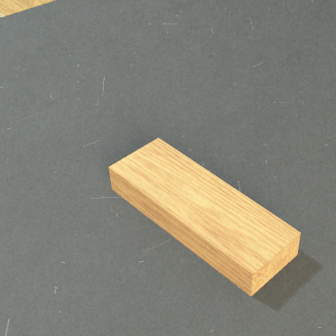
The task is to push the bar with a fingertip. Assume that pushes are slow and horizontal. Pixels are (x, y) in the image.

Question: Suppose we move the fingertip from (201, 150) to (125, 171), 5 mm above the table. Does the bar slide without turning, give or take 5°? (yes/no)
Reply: no
